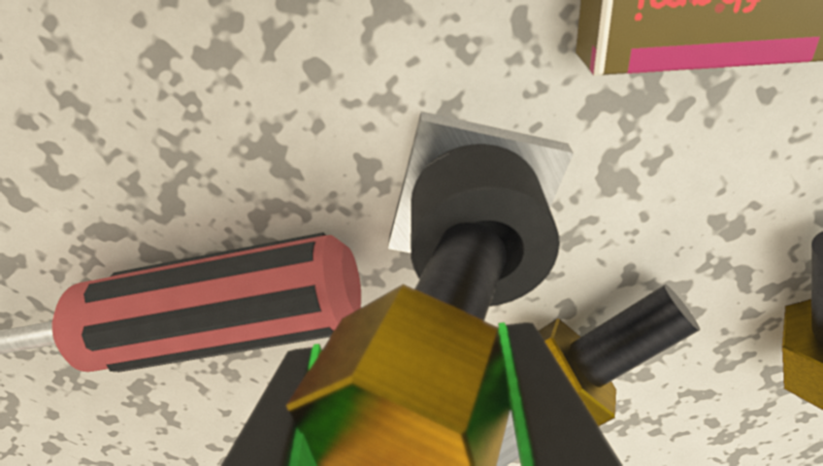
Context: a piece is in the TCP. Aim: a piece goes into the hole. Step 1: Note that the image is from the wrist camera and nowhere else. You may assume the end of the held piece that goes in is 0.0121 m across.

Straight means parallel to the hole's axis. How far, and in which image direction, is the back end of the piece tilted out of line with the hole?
19° to the left
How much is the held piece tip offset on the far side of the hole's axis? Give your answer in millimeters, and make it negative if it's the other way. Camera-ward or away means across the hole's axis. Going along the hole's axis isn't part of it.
-2.5
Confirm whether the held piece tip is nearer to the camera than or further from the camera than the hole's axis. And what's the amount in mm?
2.5 mm nearer
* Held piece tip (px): [472, 250]
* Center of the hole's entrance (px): [484, 253]
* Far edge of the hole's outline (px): [489, 282]
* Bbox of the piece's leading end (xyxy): [440, 222, 506, 277]
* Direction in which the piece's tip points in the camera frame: [0.33, -0.55, 0.76]
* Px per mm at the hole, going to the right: 5.5
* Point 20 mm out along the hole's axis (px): [499, 330]
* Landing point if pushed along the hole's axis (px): [471, 243]
